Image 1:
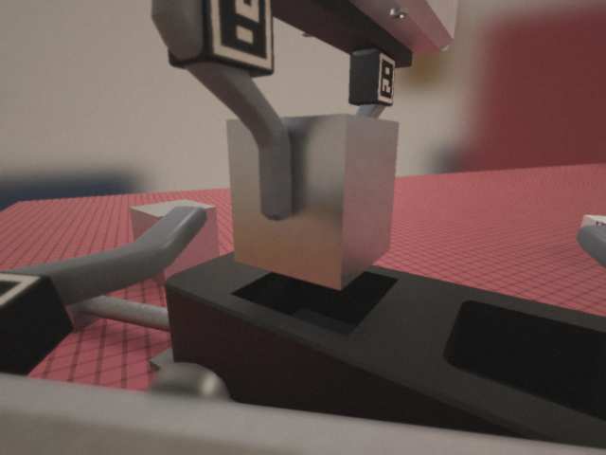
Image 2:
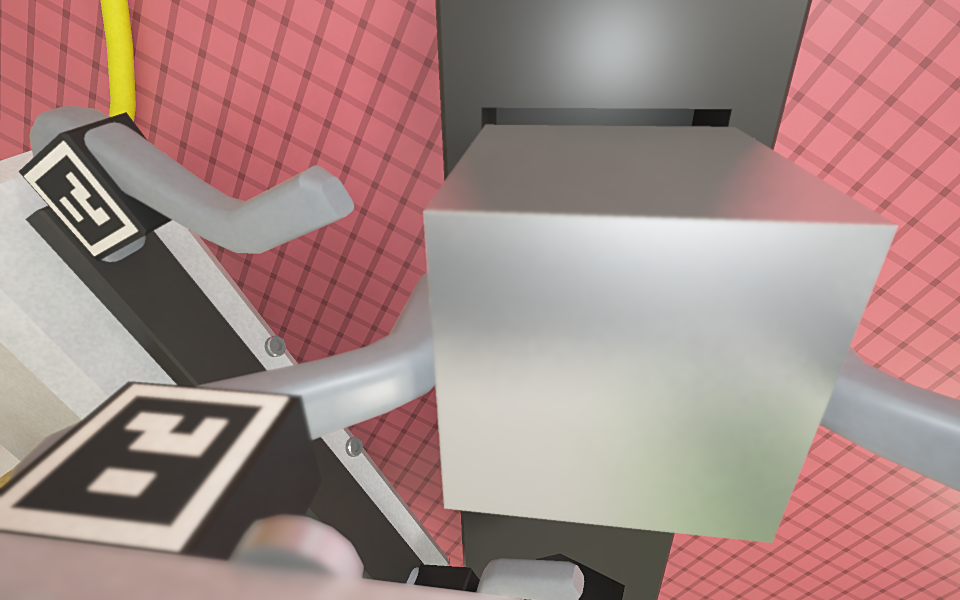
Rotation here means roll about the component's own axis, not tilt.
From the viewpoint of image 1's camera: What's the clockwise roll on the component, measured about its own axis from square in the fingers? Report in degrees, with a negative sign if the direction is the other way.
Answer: 0
